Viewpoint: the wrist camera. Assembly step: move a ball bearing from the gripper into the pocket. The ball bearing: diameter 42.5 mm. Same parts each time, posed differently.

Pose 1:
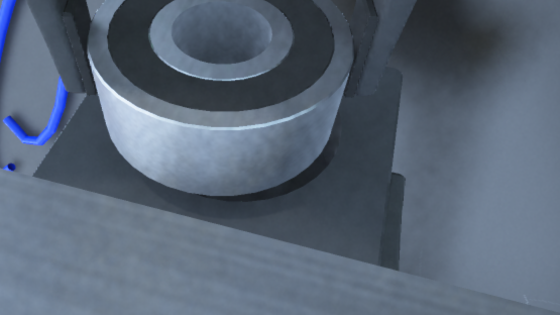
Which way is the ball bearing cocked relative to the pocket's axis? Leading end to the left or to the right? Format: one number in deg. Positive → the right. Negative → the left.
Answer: -0.9

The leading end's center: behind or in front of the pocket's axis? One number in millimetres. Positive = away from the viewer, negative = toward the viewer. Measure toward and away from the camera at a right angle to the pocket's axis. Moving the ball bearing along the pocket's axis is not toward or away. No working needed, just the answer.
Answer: -5.2

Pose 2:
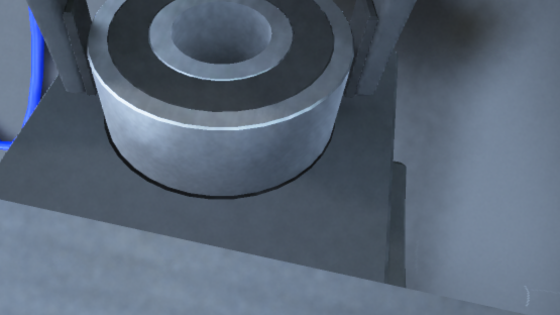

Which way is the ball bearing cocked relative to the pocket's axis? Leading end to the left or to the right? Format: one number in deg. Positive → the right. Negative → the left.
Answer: 0.0

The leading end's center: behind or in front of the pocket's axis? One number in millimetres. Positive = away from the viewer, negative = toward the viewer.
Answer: 0.2

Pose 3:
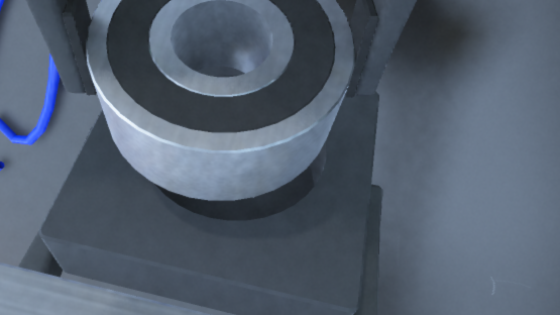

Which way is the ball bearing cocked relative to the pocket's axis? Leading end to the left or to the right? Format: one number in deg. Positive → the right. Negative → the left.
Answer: -0.4

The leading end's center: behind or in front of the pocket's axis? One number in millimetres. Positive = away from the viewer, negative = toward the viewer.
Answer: -6.9

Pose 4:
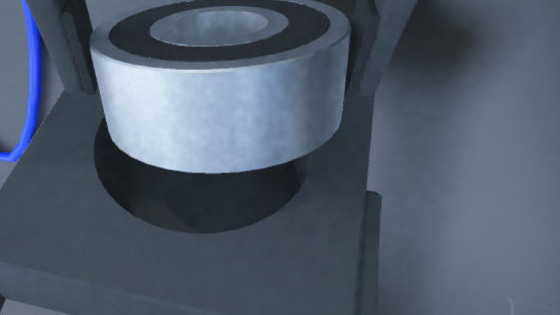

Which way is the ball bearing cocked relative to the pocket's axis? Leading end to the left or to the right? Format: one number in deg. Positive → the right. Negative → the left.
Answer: 3.3

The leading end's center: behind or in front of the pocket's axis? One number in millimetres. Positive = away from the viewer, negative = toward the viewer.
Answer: 0.2

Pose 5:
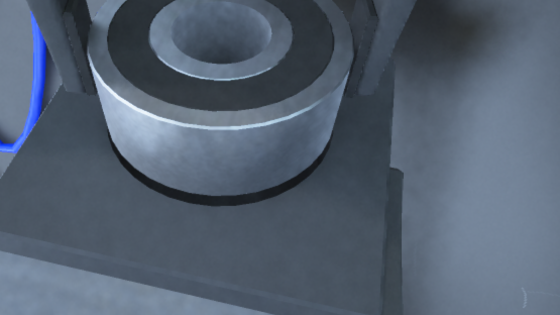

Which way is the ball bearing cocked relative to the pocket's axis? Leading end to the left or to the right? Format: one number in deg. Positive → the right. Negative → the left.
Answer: 0.0

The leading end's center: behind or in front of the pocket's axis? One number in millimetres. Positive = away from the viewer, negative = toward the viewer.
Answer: 0.0

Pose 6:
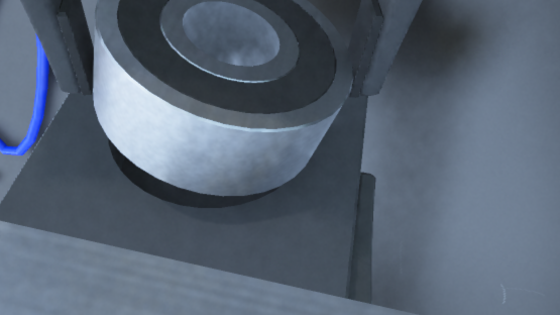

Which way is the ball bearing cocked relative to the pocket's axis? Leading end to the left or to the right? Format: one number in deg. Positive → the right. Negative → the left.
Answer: -13.6

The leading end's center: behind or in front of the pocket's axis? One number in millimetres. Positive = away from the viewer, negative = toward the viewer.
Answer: -5.4

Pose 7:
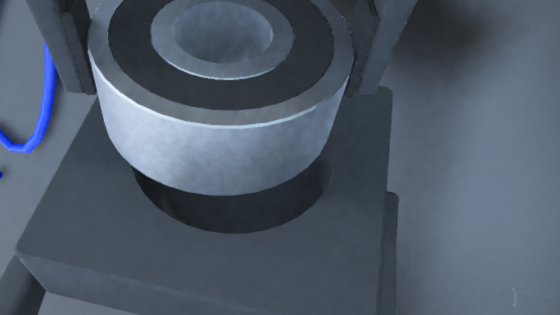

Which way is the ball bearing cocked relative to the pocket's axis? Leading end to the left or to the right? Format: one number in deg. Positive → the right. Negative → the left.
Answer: -2.2

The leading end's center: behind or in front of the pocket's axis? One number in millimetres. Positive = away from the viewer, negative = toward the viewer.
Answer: -0.6

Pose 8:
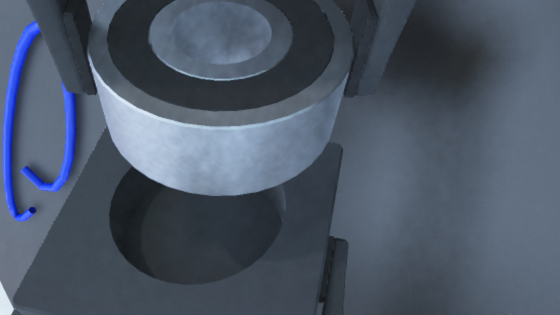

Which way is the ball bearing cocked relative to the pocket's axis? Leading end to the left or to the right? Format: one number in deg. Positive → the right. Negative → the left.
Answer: -5.2
